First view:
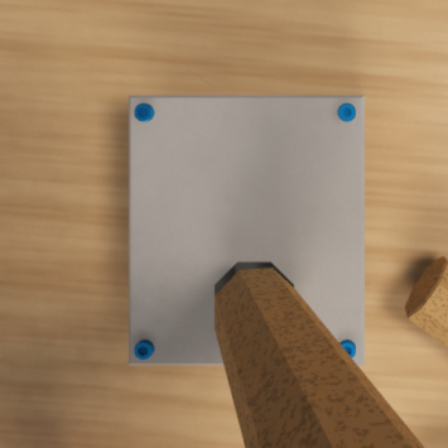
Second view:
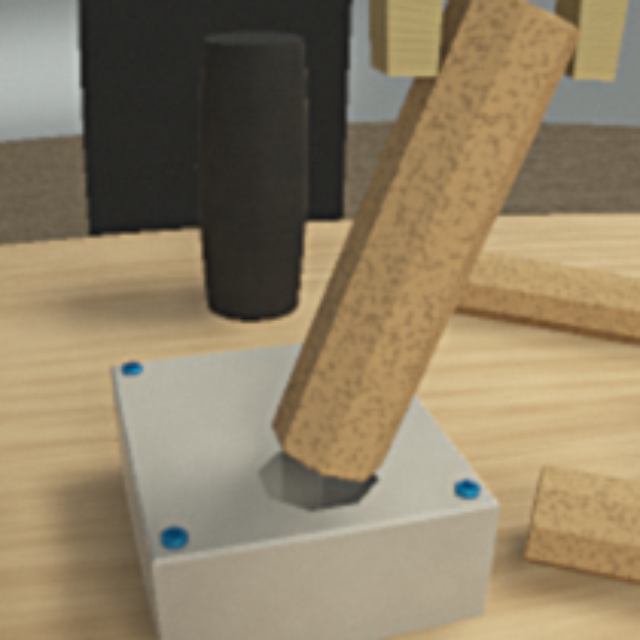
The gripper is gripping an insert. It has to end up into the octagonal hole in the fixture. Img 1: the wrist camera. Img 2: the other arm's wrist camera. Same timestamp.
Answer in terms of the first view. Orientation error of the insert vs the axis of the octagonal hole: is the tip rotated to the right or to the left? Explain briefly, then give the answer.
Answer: Tip at (255, 307)
50 mm back along its center line: (293, 383)
If it were straight, that would be at (207, 385)
The difference has a component of 83.2 px to the right
At about 4.77 px/mm, that's 83.2 / 4.77 = 17.4 mm
Its tail end leans asin(17.4 / 50) = 20° that way, so its tip points to the left
Answer: Left
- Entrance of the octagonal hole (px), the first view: (254, 301)
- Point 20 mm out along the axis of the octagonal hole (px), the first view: (239, 324)
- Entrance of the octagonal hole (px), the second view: (318, 475)
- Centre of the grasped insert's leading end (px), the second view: (325, 449)
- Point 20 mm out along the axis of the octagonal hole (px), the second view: (319, 395)
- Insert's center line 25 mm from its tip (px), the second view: (368, 347)
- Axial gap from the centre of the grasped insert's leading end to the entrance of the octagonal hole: 6.5 mm
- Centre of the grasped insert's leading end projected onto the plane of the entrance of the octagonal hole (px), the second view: (324, 473)
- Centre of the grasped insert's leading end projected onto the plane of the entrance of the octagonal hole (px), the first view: (259, 300)
